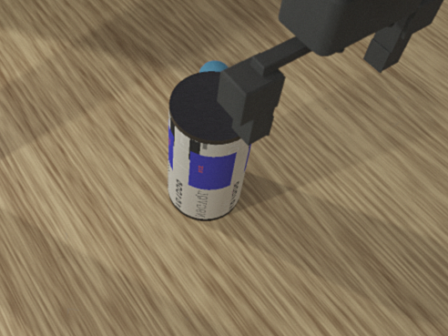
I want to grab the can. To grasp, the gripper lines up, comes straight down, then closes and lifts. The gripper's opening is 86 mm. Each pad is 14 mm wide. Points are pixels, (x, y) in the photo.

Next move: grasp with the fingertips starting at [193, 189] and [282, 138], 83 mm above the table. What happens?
It slips out as the fingers close.
